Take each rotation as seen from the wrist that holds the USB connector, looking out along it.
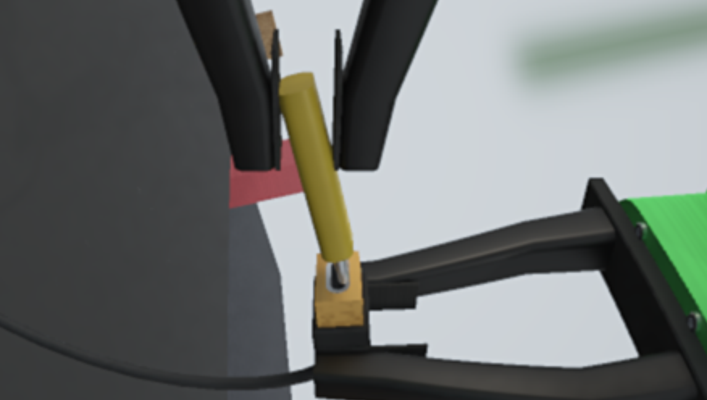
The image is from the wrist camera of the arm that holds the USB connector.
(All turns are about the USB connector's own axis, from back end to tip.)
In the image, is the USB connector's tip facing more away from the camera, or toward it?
Away
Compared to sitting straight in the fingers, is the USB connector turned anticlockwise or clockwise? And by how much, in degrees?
1° clockwise
